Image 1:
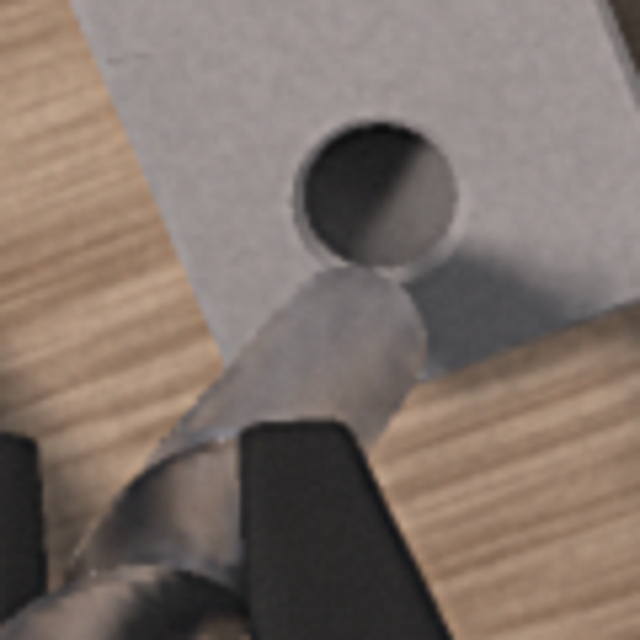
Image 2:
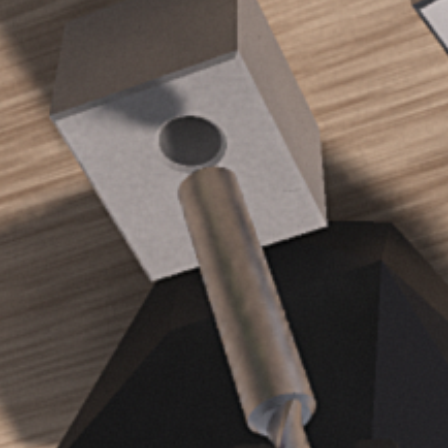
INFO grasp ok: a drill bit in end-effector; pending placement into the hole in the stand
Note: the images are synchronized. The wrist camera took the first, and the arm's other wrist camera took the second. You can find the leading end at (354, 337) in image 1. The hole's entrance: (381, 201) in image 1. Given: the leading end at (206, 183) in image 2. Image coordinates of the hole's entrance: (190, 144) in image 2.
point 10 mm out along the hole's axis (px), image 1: (401, 285)
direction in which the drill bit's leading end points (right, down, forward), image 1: [0.29, 0.00, 0.96]
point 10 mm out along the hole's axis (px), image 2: (187, 200)
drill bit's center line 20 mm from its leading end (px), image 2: (255, 333)
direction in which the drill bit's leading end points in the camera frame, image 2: [-0.25, -0.68, 0.69]
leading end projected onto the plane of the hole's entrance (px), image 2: (207, 126)
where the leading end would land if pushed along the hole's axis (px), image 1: (336, 250)
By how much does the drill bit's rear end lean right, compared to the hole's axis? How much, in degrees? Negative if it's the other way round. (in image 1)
-12.0
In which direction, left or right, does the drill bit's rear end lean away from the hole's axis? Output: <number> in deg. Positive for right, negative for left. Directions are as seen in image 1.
-12.0
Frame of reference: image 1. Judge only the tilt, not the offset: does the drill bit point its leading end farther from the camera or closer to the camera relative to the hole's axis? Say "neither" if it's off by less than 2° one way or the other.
farther
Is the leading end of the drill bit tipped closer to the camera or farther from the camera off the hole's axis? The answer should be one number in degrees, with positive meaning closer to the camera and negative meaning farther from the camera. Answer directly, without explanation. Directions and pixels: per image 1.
-13.1
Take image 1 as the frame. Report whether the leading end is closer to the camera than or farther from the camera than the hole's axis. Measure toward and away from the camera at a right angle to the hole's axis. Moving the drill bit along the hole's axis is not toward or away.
farther
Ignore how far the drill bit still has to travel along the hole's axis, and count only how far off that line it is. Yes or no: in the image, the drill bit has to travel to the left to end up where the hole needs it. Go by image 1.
No
